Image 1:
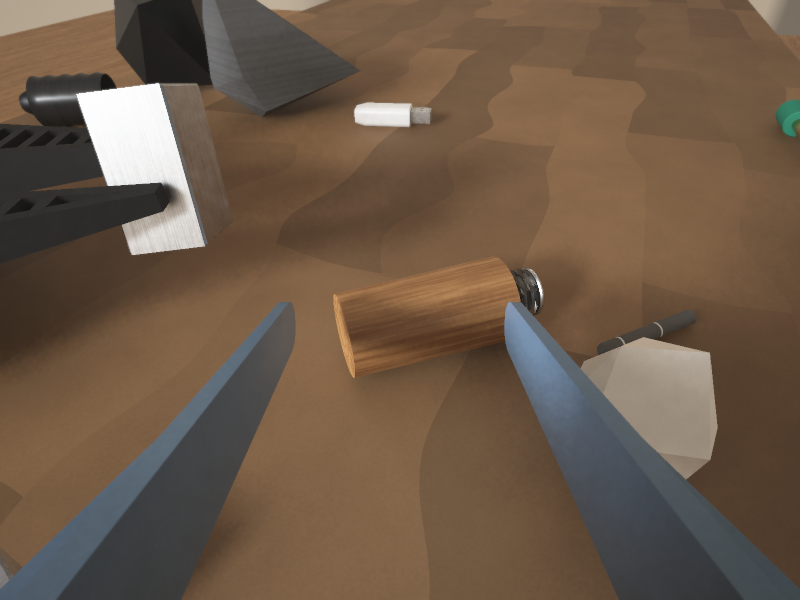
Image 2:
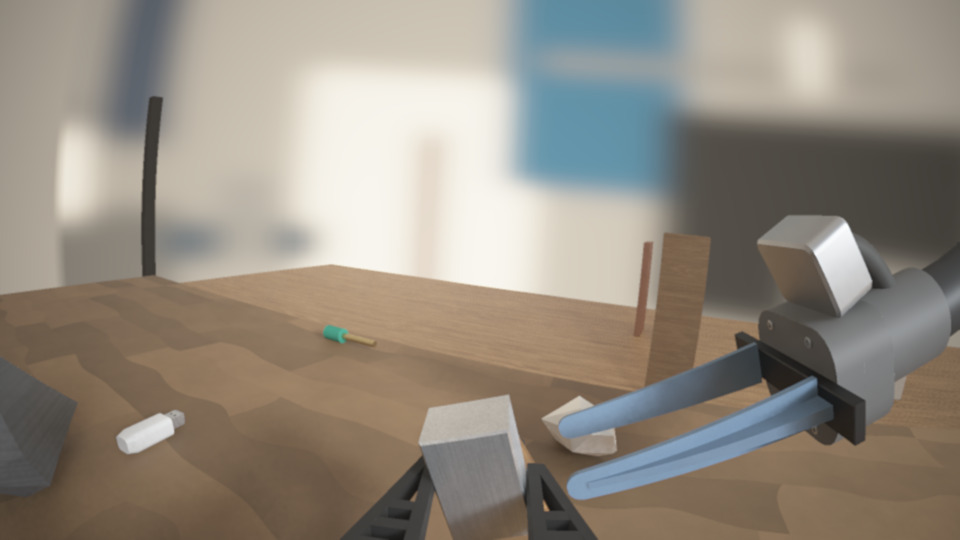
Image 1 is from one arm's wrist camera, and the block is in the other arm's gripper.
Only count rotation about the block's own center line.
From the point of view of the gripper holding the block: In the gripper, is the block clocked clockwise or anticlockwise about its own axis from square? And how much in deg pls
Anticlockwise, 16°
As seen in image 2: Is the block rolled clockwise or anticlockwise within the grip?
Anticlockwise
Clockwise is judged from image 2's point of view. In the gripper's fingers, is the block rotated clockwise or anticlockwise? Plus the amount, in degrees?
Anticlockwise, 16°
